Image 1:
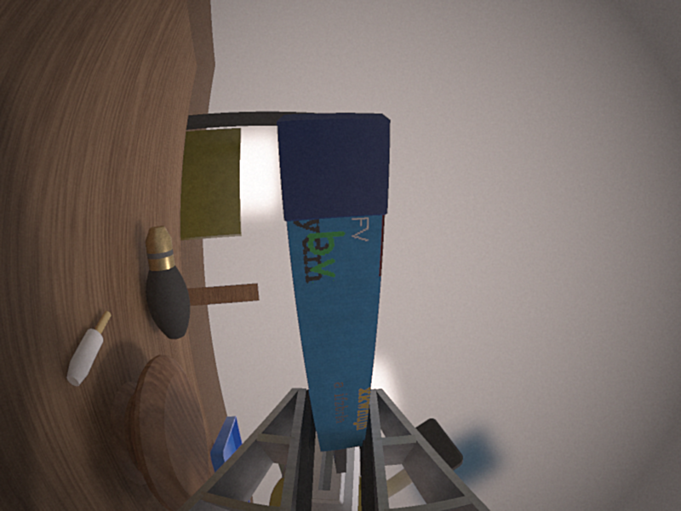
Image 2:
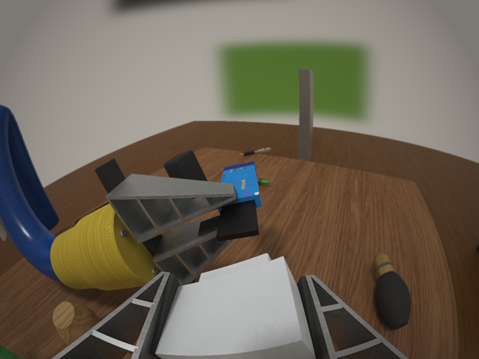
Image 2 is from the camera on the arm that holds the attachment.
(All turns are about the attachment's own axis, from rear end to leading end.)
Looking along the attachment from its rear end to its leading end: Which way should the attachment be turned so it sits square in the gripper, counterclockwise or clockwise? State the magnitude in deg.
clockwise, 26°
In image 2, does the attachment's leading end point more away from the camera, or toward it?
away
